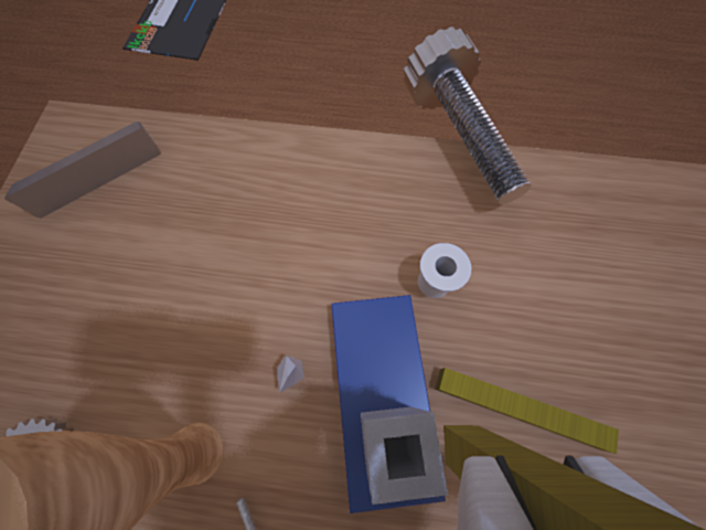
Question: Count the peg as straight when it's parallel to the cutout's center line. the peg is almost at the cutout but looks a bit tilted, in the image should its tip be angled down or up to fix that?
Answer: its tip should be angled down.

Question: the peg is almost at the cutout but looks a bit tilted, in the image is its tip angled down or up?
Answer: its tip is angled up.

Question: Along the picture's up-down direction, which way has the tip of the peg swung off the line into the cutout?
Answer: Upward

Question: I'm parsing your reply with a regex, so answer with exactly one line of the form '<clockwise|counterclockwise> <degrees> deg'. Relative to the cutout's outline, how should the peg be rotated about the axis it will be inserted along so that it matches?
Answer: counterclockwise 6 deg

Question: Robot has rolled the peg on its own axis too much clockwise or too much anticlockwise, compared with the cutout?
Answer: clockwise

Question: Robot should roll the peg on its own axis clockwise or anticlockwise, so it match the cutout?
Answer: anticlockwise

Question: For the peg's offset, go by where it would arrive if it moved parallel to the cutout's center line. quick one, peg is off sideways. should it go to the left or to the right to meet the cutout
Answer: to the left

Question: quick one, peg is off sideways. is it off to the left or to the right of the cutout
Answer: to the right

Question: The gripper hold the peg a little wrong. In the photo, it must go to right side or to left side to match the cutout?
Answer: Left side

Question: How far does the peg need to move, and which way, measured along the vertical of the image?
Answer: 5.3 mm toward the bottom
